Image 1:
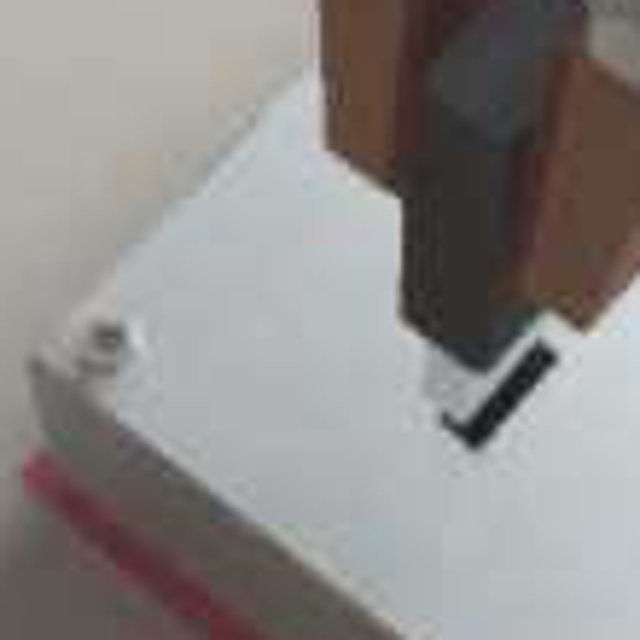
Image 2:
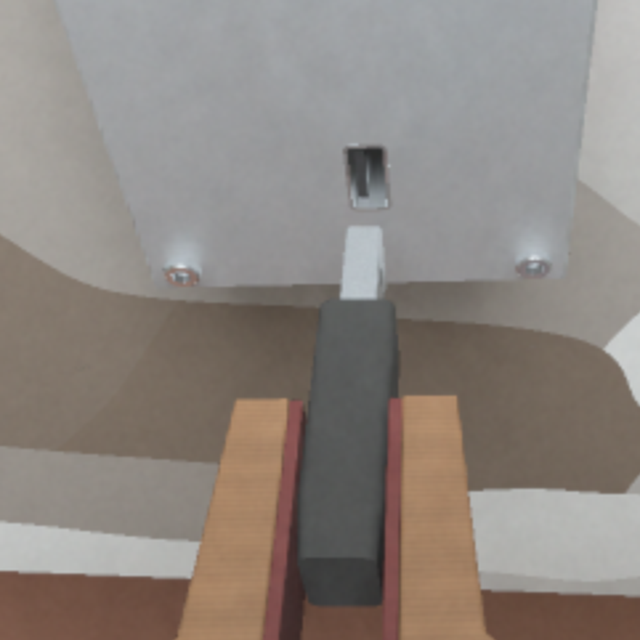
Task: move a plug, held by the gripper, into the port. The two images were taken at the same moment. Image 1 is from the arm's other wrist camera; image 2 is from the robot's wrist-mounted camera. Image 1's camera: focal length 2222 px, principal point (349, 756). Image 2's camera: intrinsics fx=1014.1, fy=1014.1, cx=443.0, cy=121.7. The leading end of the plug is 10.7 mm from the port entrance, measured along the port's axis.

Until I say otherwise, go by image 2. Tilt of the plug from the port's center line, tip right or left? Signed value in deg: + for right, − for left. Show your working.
Tip at (367, 255)
30 mm back along its center line: (350, 465)
If it were straight, that would be at (357, 466)
The difference has a component of 6.8 px left
At about 8.89 px/mm, that's 6.8 / 8.89 = 0.8 mm
Its tail end leans asin(0.8 / 30) = 2° that way, so its tip points right
Answer: 2

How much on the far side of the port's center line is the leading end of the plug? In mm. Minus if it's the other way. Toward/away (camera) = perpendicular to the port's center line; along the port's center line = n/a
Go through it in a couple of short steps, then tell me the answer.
Image 2: tip at (367, 255), port at (367, 178)
Image 1: tip at (484, 360), port at (498, 388)
Let g be the gap along the axis, d the offset away from image 2's camera, and s the offset to the right in image 2
s ≈ 0.4 mm
In image 2 it looks 10.2 mm out along the axis: 0.74 g + 0.67 d = 10.2
In image 1 it looks 2.1 mm out along the axis: 0.45 g - 0.73 d - 0.51 s = 2.1
Solving: g = 10.7 mm, d = 3.4 mm
Answer: 3.4

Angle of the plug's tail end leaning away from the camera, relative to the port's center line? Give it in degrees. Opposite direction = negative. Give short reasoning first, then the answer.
If it were straight, the plug would be seen about 52° from end-on
It's seen about 52° from end-on
Its tail end leans 52 - 52 = 0°
Answer: 0
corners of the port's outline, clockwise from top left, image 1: (519, 325), (562, 356), (477, 453), (434, 421)
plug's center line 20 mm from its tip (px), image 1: (499, 235)
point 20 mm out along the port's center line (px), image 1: (518, 278)
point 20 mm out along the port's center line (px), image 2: (362, 297)
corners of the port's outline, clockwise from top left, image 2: (346, 148), (382, 147), (387, 207), (353, 208)
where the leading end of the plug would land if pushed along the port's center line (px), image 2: (369, 195)
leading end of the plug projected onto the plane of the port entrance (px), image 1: (476, 416)
